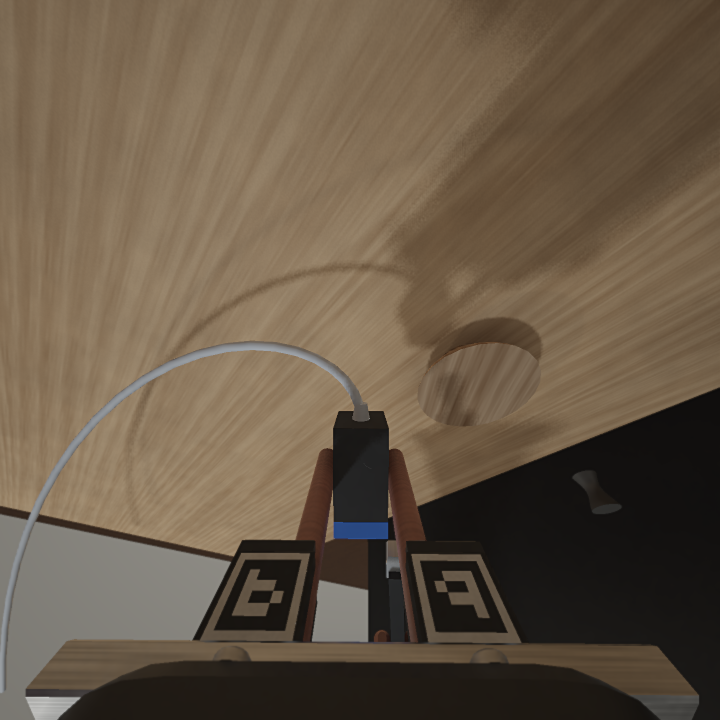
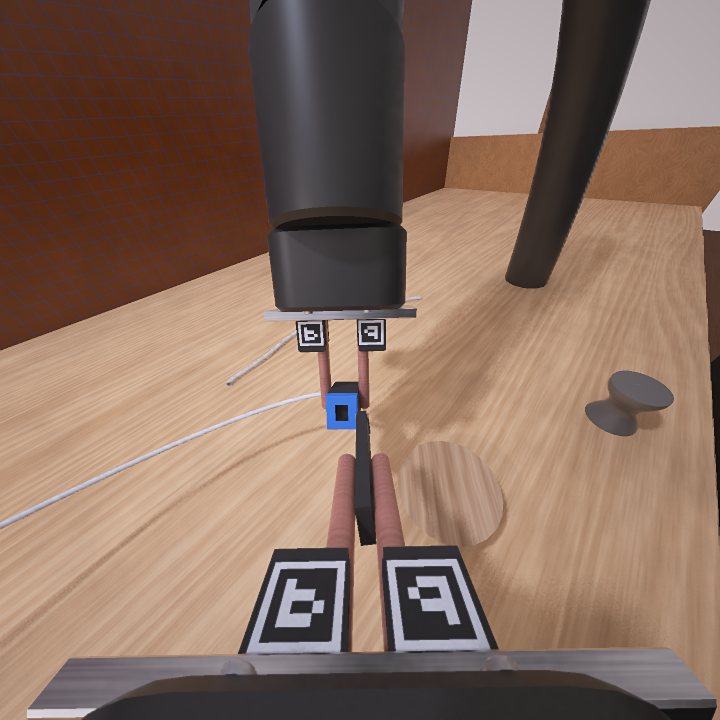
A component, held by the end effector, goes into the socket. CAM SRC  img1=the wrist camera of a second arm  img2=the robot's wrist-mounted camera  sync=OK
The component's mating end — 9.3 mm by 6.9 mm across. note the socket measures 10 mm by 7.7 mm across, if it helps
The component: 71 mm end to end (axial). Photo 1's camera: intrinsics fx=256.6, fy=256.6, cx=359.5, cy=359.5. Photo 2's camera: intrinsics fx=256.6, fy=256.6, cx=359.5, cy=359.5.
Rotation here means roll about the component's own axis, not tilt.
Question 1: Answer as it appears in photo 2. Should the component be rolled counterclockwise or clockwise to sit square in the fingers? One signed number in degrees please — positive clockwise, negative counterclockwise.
6.4

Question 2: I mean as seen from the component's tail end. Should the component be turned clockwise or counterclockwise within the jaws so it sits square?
Clockwise

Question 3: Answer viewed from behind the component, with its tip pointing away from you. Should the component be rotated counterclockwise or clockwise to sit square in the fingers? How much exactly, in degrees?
Clockwise, 6.4 degrees
